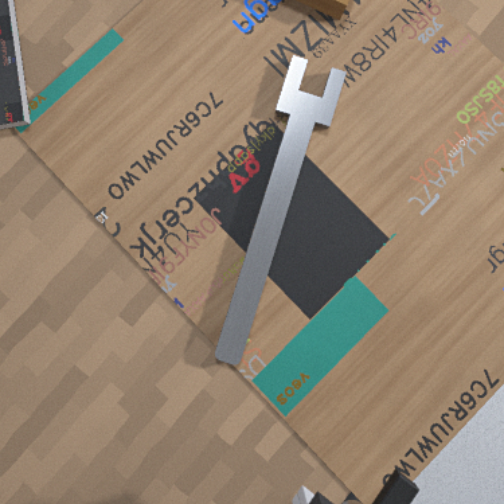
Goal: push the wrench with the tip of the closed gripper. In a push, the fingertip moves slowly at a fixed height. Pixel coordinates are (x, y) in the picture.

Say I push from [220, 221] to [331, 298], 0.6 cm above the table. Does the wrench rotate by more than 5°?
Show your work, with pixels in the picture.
In the picture, it goes mostly right.
The center of mass is at [278, 194].
The push's line passes below the center of mass.
Pushing right, below the center of mass, turns it counterclockwise.
Answer: Yes
